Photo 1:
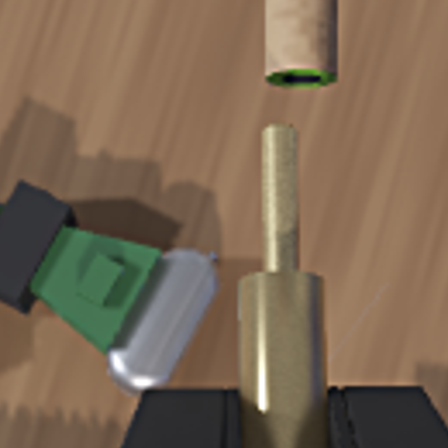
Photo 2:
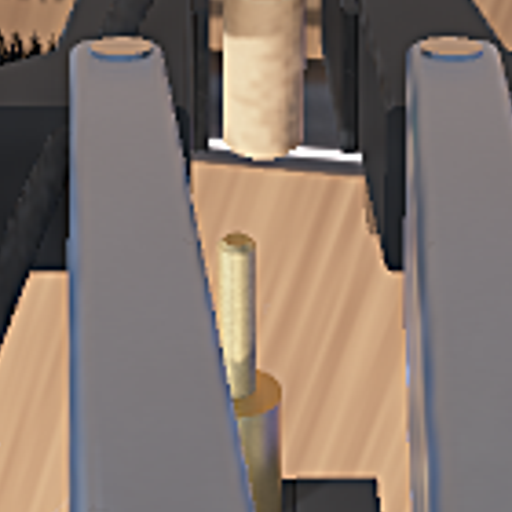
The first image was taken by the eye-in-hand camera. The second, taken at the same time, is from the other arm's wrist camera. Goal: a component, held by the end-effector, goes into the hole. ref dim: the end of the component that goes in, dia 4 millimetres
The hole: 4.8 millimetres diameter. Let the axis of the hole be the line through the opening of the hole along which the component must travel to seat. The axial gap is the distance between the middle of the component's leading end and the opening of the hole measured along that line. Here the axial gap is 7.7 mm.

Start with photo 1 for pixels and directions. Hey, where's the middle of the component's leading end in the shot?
x=279, y=127
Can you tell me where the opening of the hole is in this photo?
x=301, y=78
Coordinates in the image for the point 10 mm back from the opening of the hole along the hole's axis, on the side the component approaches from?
x=302, y=162
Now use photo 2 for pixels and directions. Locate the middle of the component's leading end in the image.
x=236, y=239
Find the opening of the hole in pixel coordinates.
x=262, y=136
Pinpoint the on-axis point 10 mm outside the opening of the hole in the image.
x=261, y=215
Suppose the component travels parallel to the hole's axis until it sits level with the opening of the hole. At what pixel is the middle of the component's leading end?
x=237, y=177
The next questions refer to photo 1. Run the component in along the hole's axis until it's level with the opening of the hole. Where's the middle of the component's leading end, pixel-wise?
x=279, y=60
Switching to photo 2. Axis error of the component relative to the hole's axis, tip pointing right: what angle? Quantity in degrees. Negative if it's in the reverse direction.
-0.6
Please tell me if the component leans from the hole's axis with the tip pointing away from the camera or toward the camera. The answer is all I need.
Away
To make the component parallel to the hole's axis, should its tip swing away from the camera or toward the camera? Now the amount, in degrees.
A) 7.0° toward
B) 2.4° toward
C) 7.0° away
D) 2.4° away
A
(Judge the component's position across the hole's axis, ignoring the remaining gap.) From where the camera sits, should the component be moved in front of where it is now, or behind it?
behind
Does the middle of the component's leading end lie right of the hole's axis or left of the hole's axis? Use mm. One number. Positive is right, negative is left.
-2.6
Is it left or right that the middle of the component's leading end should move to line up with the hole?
Right
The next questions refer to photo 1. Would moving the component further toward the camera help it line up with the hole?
No
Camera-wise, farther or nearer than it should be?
Nearer
